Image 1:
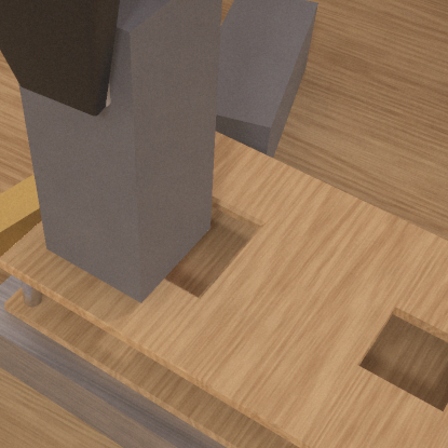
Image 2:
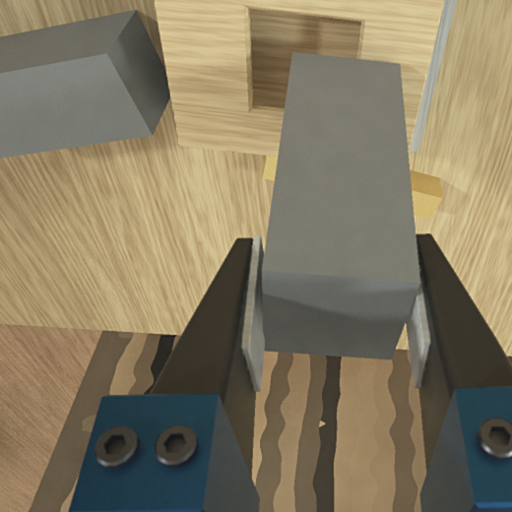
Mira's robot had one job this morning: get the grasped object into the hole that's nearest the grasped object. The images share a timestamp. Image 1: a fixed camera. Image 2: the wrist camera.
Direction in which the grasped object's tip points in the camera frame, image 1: [-0.01, 0.66, 0.75]
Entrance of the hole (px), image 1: [181, 231]
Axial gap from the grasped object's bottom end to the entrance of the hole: 2.6 mm
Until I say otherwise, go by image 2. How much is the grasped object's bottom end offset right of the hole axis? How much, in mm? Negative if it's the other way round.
12.9
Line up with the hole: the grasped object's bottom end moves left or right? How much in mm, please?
12.9 mm left
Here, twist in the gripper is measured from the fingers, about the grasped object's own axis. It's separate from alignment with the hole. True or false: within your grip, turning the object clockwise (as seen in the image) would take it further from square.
True
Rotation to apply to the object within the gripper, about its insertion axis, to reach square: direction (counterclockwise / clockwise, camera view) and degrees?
counterclockwise, 7°
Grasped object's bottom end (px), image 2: [340, 104]
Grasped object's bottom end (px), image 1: [129, 238]
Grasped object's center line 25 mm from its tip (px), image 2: [339, 158]
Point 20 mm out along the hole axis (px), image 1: [186, 177]
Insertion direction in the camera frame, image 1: [-0.05, 0.67, 0.74]
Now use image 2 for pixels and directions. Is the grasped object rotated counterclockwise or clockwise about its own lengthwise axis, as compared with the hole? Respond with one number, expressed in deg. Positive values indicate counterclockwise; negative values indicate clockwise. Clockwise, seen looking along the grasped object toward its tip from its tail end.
-1
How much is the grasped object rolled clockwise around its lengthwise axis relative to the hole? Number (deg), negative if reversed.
1
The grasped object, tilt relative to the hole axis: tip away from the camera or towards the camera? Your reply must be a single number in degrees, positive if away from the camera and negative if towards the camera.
-1
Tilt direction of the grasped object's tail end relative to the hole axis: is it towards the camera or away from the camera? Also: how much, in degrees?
1° away
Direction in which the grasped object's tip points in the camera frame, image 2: [0.02, -0.79, 0.61]
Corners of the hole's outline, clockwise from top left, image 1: [100, 240], [167, 175], [260, 223], [198, 294]
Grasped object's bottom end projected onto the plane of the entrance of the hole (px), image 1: [129, 245]
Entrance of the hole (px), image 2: [302, 70]
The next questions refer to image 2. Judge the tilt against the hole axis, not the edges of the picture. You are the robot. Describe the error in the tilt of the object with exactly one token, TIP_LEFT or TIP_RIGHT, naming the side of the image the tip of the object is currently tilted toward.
TIP_LEFT
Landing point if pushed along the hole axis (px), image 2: [341, 100]
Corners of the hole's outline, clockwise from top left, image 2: [247, 9], [361, 23], [349, 121], [251, 110]
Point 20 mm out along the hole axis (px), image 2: [295, 108]
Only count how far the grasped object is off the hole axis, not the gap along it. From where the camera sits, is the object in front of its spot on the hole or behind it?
behind
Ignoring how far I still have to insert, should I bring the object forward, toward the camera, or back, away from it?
I should bring it forward.
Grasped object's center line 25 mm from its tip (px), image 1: [125, 169]
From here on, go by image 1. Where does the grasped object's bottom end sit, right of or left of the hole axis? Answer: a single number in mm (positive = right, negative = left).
-13.8
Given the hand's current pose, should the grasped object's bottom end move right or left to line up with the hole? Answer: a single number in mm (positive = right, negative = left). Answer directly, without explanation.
13.8
